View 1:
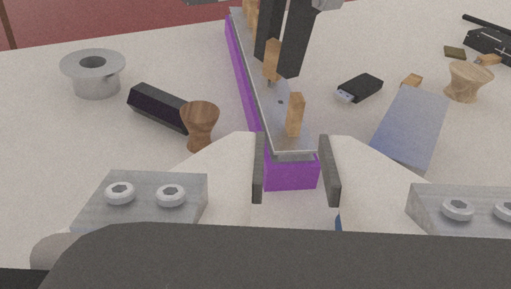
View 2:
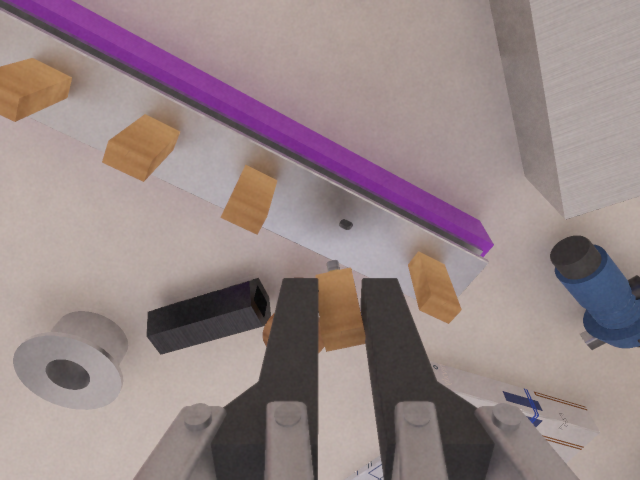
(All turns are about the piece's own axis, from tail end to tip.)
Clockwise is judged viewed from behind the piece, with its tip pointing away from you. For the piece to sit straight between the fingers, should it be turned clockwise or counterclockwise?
Clockwise
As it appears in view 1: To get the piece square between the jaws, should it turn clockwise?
Yes
